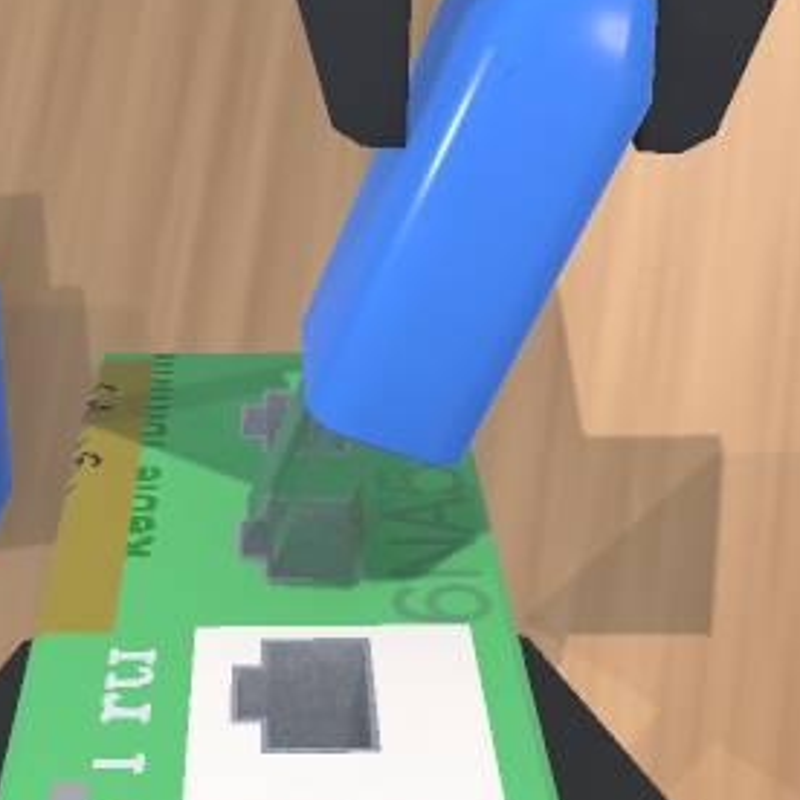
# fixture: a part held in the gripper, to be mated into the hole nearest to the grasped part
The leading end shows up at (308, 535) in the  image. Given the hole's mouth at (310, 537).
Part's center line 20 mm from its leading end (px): (402, 339)
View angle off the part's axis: 56.6°
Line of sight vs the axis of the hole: 57.9°
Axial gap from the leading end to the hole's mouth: 1.7 mm
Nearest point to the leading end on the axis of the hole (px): (310, 520)
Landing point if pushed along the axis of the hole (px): (308, 552)
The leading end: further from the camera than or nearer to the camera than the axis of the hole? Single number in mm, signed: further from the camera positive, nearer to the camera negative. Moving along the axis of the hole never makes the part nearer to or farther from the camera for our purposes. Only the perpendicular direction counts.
-2.4
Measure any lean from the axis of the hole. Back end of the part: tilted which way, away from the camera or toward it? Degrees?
Toward the camera, 4.1°
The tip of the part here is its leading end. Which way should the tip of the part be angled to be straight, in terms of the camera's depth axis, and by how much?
Toward the camera, 4.1°
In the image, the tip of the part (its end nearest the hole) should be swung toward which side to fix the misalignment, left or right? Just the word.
right
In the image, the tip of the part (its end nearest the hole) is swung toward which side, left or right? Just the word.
left
